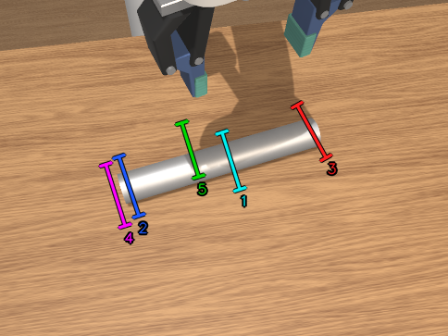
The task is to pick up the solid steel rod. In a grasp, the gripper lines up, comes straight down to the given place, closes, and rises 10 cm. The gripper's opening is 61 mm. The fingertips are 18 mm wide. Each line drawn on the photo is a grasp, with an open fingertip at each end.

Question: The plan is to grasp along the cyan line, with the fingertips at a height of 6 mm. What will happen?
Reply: It's held firmly, and lifts cleanly.
